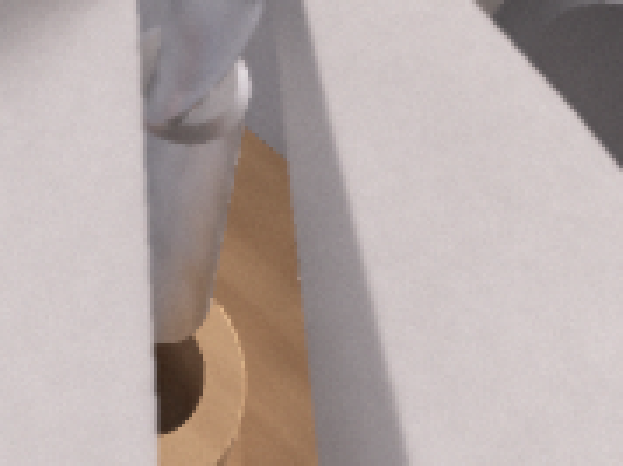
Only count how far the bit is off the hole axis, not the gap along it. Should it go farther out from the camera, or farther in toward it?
Farther out from the camera, 1 mm.
